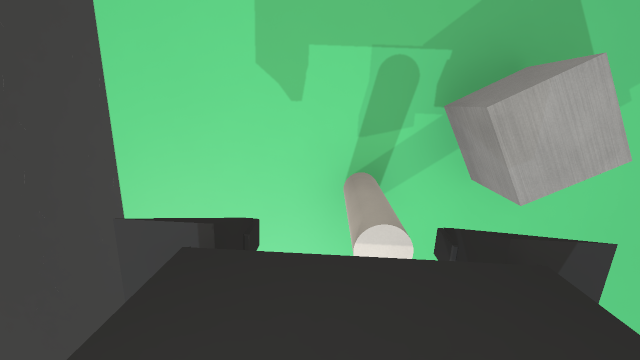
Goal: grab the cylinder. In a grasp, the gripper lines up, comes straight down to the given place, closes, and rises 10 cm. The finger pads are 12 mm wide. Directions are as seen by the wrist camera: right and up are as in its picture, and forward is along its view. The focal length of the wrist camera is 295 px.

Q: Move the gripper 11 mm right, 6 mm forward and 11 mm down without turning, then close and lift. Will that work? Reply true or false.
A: true

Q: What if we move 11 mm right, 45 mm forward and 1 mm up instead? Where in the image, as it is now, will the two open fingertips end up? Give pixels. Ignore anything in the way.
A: [293, 216] and [422, 223]

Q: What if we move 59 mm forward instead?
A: [278, 215] and [398, 221]
